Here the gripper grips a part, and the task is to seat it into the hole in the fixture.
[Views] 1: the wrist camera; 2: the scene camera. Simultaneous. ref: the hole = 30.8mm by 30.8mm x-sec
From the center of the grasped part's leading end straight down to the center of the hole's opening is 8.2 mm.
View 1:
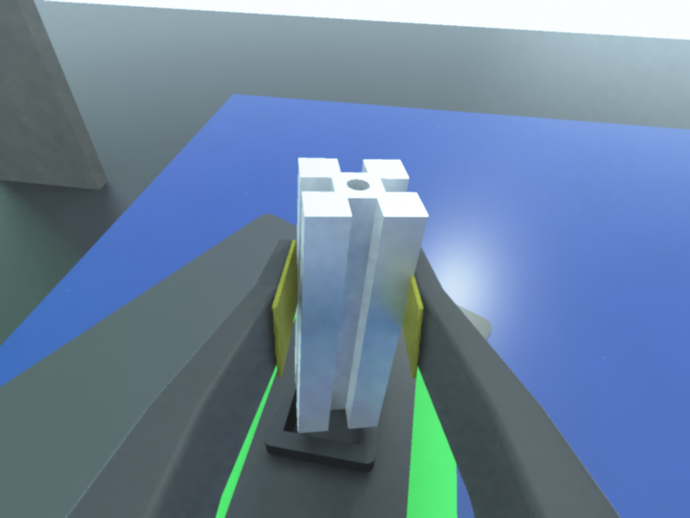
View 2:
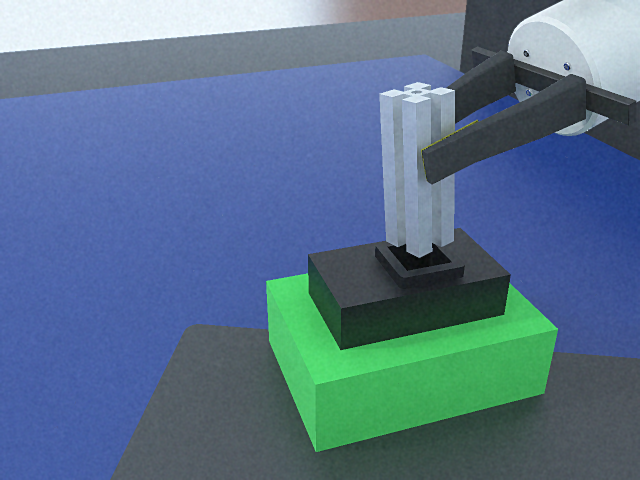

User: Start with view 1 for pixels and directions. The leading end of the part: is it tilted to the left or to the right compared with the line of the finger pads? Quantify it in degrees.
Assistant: 5° left
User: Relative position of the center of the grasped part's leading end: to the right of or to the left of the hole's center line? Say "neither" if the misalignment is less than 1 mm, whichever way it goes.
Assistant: right
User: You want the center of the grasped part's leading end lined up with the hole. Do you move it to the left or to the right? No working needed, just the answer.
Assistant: left
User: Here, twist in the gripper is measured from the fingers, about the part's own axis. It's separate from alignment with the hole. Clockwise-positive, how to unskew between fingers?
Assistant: +8°
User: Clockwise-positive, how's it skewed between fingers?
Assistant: -8°
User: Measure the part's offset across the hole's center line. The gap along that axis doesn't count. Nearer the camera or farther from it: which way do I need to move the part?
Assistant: Farther from it.
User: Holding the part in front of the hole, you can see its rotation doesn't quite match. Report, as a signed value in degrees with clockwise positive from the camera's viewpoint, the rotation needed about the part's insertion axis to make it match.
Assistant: +18 degrees
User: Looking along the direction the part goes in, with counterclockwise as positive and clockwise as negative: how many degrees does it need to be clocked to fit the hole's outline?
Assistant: -18°
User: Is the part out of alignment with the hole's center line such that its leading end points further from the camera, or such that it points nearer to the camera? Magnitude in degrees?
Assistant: 3° nearer
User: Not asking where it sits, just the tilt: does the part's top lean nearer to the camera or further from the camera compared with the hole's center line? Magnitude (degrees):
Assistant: 3° further
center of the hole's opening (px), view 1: (329, 402)
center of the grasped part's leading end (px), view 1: (333, 394)
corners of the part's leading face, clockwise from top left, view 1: (294, 366), (364, 362), (377, 426), (298, 433)
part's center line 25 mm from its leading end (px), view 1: (338, 355)
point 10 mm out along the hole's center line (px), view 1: (328, 389)
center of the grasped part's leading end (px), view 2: (419, 241)
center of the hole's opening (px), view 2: (419, 254)
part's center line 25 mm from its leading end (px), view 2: (419, 205)
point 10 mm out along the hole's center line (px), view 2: (420, 240)
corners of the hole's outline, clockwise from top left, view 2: (387, 246), (429, 239), (452, 262), (407, 270)
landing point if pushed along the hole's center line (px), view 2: (418, 252)
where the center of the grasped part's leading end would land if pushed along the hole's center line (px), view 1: (333, 405)
